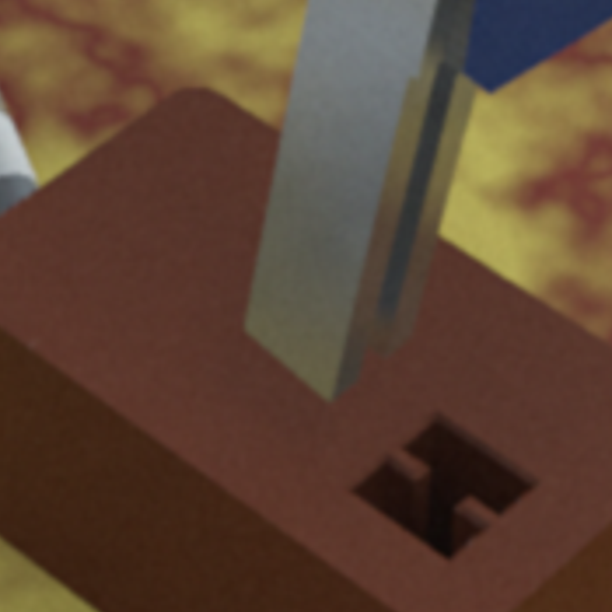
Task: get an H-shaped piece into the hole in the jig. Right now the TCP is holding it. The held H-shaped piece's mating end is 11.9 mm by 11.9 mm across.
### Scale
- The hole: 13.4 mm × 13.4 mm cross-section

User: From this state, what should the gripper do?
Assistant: Swing the H-shaped piece's top 8° to the left and 7° away from the viewer, pivoting on its tip. Shift the H-shaped piece 12 mm to the right and 6 mm toward the viewer. Then guide it straight in.
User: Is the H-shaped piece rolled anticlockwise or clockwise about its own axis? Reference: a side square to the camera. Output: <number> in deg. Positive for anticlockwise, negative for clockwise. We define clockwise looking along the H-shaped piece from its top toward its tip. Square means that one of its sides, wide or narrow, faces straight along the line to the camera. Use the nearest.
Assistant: -33
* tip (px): (327, 333)
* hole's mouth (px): (441, 485)
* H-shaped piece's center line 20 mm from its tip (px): (355, 212)
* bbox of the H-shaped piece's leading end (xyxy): [253, 266, 402, 402]
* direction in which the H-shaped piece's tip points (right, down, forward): [-0.15, 0.57, 0.80]
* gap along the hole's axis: 16 mm
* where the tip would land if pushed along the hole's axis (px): (327, 438)
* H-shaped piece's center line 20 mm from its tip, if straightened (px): (328, 190)
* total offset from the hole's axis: 13 mm
